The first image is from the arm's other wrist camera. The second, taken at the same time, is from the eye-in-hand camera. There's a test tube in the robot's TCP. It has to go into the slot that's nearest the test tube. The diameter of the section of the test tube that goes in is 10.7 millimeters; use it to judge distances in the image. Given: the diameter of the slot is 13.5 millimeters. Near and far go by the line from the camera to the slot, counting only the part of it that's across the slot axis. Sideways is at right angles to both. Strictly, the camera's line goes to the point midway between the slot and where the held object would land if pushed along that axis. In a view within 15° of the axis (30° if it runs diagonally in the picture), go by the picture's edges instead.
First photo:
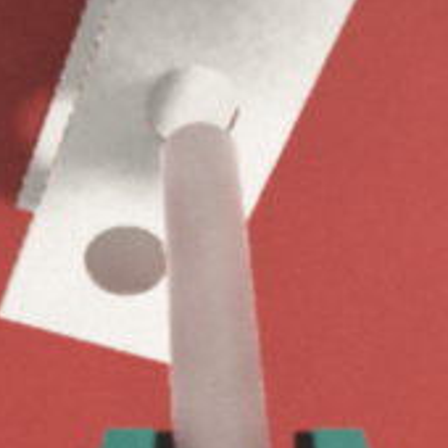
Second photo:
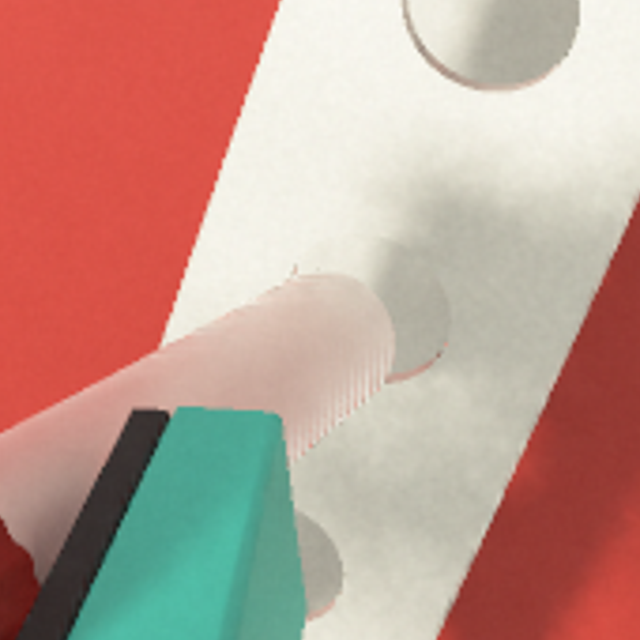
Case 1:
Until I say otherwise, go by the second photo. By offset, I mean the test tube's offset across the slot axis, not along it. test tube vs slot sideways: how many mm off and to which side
1 mm, left

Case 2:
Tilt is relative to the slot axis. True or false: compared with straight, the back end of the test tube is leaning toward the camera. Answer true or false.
true

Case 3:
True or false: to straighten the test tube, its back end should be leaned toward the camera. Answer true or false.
false

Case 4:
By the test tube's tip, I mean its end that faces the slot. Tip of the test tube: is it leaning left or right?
Right.

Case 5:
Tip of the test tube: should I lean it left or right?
Left.

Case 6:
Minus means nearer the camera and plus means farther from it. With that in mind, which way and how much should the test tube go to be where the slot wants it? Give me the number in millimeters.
+1 mm

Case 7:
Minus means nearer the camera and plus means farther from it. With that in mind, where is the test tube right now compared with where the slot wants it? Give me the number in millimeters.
-1 mm
